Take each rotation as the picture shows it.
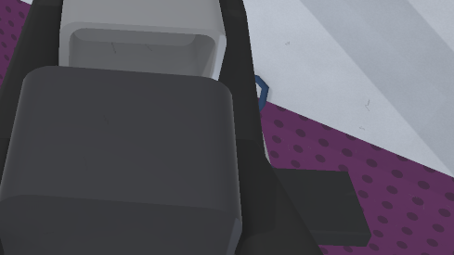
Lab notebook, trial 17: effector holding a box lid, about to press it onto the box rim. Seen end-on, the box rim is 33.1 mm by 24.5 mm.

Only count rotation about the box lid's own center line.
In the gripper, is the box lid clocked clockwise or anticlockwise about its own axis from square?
clockwise
